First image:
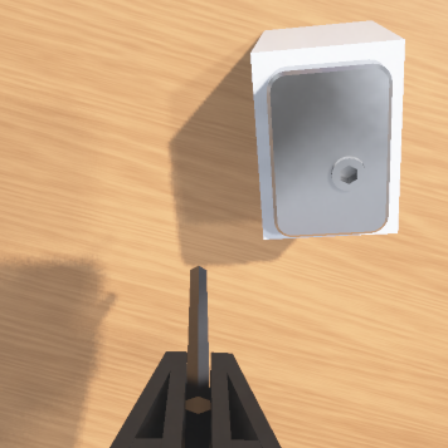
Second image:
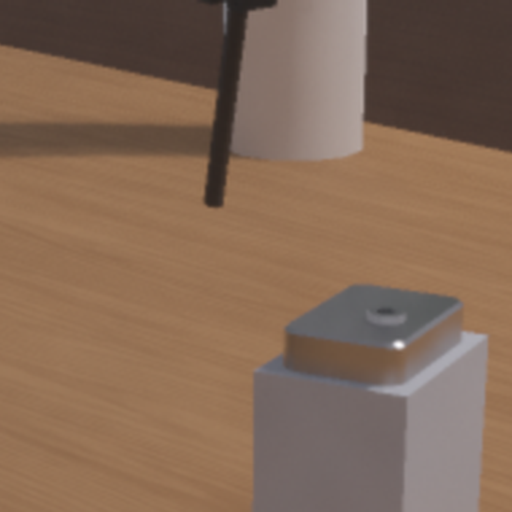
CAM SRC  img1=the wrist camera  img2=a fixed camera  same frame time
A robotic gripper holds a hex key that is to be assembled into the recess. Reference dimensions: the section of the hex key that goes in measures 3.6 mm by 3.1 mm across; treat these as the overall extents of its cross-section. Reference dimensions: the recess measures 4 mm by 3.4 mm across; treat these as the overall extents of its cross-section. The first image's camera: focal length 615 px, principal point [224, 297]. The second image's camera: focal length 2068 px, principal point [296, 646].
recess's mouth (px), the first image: [348, 174]
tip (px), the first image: [198, 273]
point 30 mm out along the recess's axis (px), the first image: [362, 228]
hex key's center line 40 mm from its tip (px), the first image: [197, 398]
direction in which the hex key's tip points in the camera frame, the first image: [-0.04, -0.45, 0.89]
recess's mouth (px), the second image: [386, 311]
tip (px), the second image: [213, 205]
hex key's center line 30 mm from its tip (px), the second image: [234, 38]
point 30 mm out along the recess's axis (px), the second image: [392, 147]
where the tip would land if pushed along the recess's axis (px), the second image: [213, 306]
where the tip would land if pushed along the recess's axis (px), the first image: [210, 237]
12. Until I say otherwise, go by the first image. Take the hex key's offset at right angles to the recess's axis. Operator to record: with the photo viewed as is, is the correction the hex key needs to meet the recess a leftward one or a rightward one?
Rightward
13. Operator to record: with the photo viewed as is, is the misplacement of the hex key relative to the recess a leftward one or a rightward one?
Leftward
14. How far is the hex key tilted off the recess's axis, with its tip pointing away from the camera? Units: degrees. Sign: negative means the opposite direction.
1
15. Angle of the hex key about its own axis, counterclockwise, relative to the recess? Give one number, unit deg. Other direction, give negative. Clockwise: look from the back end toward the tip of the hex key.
-8
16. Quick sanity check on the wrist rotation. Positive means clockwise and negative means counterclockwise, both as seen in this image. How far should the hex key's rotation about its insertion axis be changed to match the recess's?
-8°
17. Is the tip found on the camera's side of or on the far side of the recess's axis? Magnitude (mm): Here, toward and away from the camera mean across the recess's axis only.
far side, 16 mm
